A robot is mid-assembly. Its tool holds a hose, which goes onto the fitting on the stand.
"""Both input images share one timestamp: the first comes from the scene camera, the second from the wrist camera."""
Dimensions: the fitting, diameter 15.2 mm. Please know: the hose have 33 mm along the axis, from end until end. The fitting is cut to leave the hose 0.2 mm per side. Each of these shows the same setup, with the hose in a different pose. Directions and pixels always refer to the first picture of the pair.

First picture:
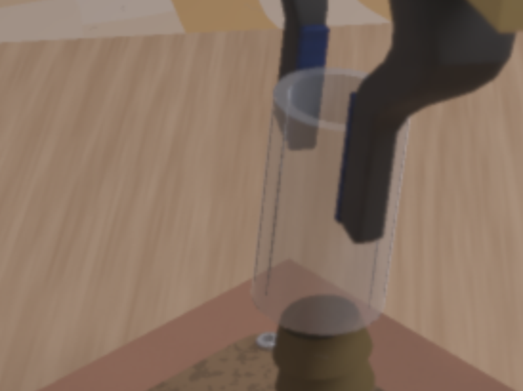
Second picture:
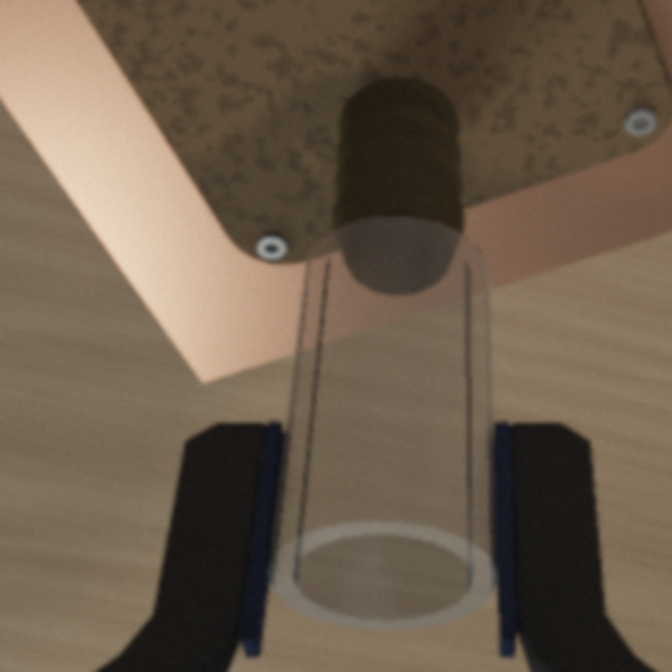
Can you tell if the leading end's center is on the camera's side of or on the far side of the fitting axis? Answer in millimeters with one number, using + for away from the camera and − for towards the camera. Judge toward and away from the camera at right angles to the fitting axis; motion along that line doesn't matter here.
0.0
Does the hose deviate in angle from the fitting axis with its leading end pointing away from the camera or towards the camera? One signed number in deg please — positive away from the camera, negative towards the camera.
-1
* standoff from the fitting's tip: 3.4 mm

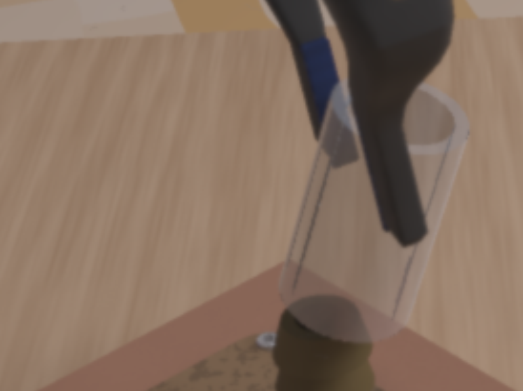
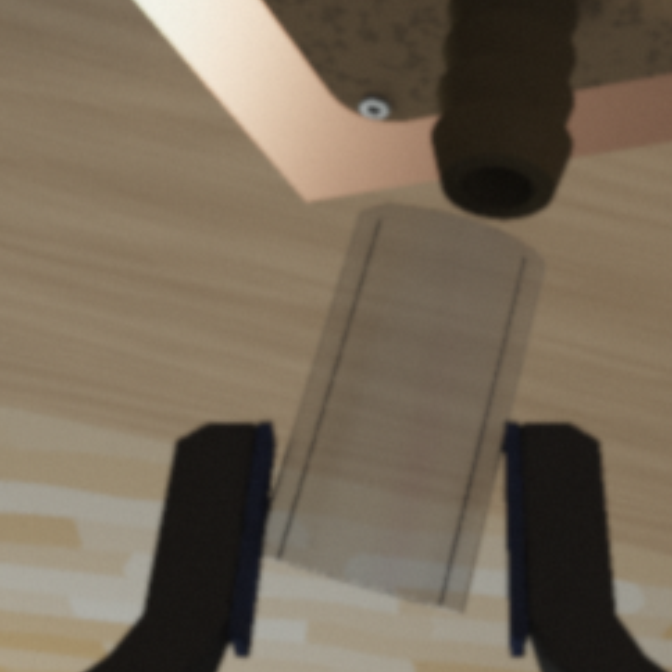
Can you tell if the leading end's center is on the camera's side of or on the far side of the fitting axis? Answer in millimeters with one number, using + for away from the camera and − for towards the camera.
-3.4
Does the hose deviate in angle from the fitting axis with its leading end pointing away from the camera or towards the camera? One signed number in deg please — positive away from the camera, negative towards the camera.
5
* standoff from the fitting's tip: 5.1 mm
